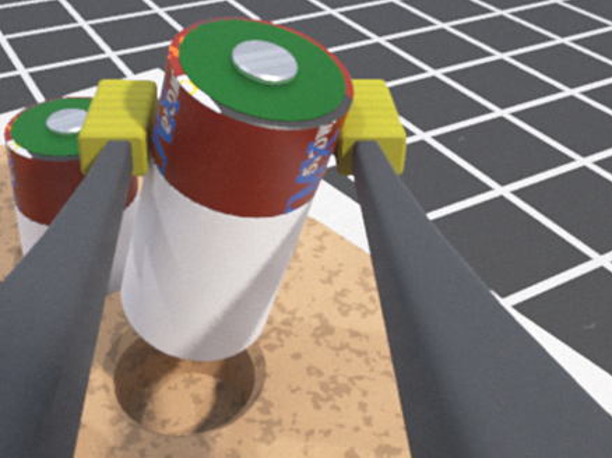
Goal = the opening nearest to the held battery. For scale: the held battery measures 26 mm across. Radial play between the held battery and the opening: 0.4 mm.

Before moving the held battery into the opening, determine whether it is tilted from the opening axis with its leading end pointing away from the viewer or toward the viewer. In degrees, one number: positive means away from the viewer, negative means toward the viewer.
9
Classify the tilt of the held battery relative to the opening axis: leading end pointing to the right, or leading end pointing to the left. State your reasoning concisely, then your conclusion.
Leading end at (194, 298)
50 mm back along its center line: (263, 66)
If it were straight, that would be at (190, 35)
The difference has a component of 70.1 px to the right
At about 7.18 px/mm, that's 70.1 / 7.18 = 9.8 mm
Its top leans asin(9.8 / 50) = 11° that way, so its leading end points to the left
Final answer: left
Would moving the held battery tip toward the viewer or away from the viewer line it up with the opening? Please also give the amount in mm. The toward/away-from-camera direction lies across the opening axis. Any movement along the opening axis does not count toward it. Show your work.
Leading end at (194, 298), opening at (184, 367)
Gap along the axis ≈ 17.8 mm
Pushed straight in, it lands at (196, 368)
Its miss has a component of 2.2 px toward the viewer
Scale that way ≈ 4.16 px/mm
Offset = 2.2 / 4.16 = 0.5 mm
Final answer: away, 0.5 mm
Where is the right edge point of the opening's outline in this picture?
(255, 363)
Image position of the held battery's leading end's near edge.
(194, 362)
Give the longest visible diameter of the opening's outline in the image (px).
143 px
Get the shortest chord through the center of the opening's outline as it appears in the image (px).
111 px
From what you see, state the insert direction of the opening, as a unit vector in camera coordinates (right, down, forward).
[-0.02, 0.86, 0.50]
